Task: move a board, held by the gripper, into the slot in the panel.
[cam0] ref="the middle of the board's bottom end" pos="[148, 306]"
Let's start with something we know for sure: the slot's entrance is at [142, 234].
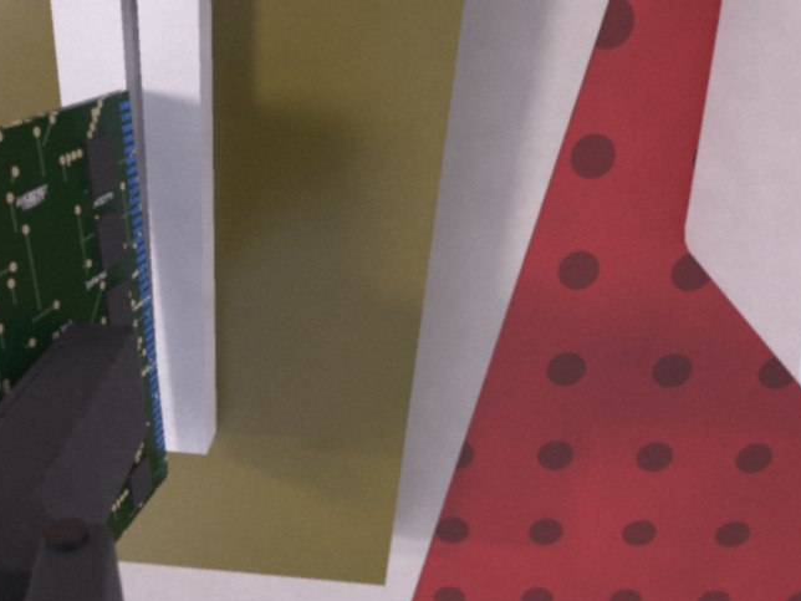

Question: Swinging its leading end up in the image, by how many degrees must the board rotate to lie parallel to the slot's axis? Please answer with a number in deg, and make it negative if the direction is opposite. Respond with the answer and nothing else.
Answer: 1

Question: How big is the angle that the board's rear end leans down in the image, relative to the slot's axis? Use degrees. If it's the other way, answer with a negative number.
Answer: -1

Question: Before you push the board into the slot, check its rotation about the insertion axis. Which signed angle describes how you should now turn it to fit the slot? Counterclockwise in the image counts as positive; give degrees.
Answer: -3°

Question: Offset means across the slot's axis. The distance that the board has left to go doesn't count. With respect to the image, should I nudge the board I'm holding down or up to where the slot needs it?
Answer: up

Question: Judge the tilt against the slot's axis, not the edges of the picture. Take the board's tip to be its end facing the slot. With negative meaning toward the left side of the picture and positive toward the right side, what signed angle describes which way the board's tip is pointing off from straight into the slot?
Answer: +10°

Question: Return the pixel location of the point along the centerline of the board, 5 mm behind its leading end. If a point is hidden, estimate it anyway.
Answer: [137, 315]

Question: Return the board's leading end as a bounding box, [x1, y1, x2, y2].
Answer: [122, 100, 168, 467]

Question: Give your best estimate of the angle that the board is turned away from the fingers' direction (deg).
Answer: 10°

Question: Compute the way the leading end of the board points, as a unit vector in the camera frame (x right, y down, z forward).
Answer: [0.18, -0.47, 0.87]

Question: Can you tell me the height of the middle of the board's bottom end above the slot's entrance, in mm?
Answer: 2.9 mm

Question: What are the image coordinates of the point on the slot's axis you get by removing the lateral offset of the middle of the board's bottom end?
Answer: [138, 239]

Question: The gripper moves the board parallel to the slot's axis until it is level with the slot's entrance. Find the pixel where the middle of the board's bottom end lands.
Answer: [152, 300]

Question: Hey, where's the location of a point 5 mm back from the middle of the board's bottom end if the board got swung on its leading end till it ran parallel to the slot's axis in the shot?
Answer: [140, 316]
